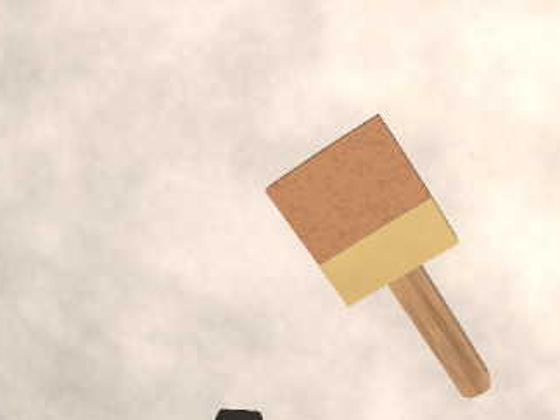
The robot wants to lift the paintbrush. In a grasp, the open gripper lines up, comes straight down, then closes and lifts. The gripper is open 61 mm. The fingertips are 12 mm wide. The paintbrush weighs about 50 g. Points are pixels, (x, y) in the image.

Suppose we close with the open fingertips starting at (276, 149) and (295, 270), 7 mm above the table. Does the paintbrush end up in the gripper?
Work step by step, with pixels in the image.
Way in: clear.
The fingers overlap it by 5 mm from their tips.
They meet a corner or a slope.
That's too steep for friction to hold.
Answer: No
